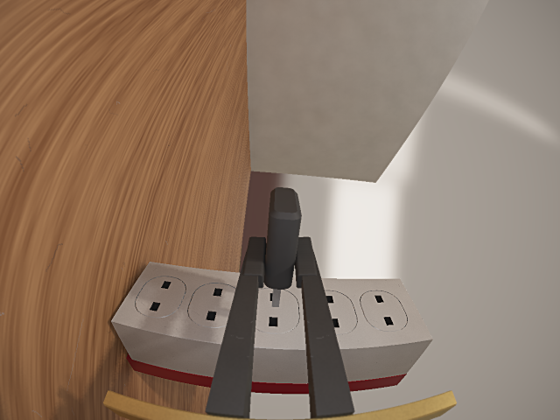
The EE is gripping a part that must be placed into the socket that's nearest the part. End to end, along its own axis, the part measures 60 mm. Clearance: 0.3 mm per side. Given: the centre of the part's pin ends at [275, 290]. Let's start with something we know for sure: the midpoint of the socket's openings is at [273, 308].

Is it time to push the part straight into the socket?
Yes. It's lined up and straight, so slide it straight in.
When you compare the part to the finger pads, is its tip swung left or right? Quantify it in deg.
left, 5 deg
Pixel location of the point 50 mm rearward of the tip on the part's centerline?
[283, 216]
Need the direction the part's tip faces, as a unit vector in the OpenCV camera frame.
[-0.09, 0.91, 0.41]
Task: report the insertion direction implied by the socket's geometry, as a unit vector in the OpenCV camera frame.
[-0.09, 0.91, 0.41]
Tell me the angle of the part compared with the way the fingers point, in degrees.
93 deg
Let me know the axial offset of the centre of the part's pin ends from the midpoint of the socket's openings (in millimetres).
16.0 mm
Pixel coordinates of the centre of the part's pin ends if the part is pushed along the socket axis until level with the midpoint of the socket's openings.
[273, 308]
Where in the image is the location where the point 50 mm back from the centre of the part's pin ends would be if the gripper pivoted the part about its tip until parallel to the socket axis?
[283, 216]
